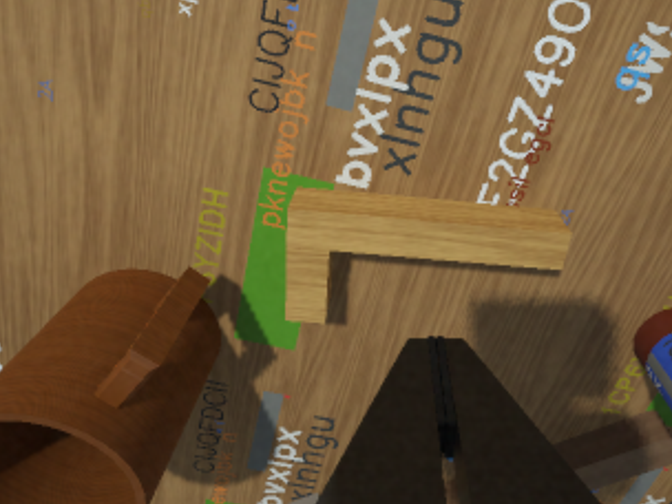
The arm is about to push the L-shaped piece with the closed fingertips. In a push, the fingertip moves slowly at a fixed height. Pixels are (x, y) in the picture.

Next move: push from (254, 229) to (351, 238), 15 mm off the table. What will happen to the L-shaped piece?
It slides along with almost no turn.
